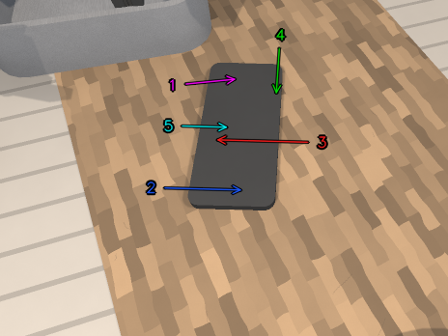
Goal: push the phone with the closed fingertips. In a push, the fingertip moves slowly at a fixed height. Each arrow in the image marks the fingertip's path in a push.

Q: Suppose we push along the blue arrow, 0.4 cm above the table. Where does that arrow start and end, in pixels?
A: From (164, 187) to (240, 189)

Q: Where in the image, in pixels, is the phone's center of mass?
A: (240, 129)

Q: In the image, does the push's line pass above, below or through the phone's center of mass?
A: Below it

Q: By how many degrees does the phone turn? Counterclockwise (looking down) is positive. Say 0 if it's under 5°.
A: 28
